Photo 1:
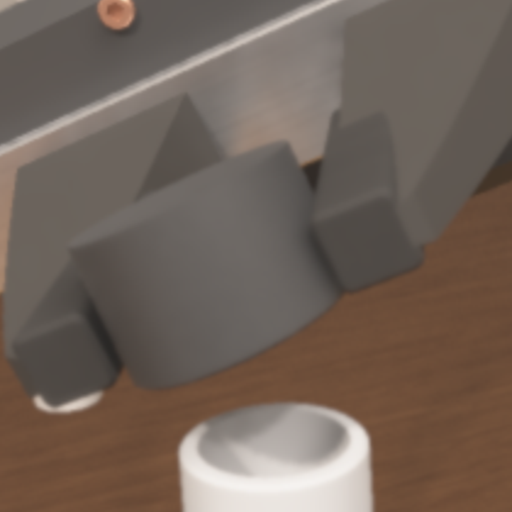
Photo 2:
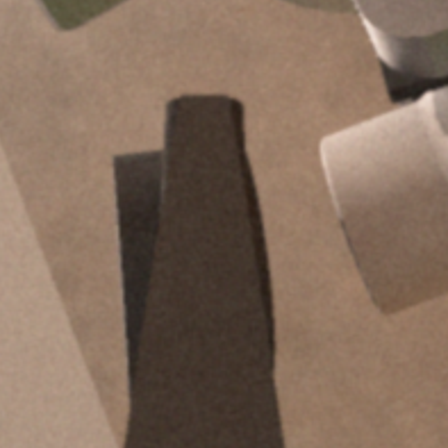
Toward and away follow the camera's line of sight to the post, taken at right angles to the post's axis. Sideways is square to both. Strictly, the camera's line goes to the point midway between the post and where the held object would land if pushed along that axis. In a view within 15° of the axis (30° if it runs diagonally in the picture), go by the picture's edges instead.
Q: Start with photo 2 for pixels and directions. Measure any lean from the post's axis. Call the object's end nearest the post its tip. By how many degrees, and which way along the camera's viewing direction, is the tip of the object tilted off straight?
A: 19° away from the camera
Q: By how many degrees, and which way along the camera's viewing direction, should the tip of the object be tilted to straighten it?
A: 19° toward the camera
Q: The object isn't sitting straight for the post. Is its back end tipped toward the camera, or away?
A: Toward
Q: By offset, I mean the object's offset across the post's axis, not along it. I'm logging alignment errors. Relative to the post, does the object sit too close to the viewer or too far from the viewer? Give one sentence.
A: It sits too close to the viewer.
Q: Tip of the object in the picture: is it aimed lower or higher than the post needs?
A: lower
